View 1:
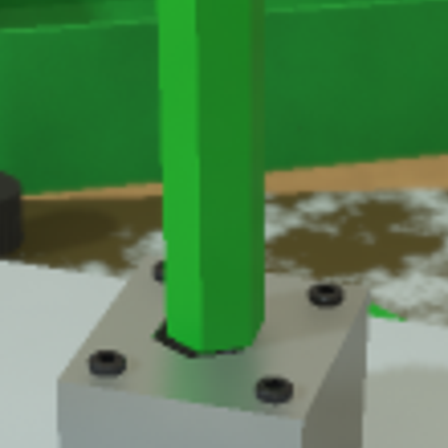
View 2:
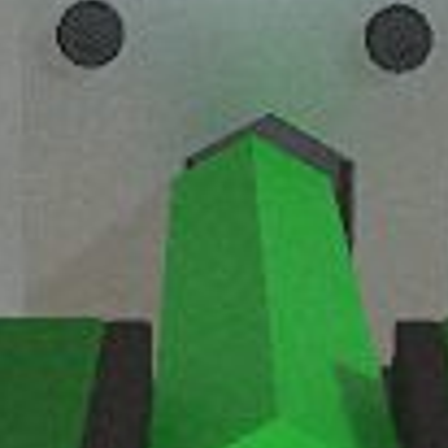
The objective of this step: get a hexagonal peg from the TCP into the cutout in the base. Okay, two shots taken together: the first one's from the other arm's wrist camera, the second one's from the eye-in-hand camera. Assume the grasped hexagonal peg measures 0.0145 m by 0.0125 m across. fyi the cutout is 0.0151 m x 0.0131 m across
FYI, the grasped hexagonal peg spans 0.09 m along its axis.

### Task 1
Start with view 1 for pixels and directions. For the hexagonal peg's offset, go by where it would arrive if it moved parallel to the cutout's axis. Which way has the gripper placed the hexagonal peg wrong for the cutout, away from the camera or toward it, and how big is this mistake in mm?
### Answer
Away from the camera, 1 mm.
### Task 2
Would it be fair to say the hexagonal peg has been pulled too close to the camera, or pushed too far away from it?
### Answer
pushed
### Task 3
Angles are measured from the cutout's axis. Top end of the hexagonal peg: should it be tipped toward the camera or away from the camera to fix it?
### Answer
away
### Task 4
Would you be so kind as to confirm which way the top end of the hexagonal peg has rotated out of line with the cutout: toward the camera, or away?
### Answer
Toward
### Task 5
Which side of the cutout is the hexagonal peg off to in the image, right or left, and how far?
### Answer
Right, 2 mm
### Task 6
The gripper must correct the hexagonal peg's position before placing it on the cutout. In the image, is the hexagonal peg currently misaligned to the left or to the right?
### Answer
To the right
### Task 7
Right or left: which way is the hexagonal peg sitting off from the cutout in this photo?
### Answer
right
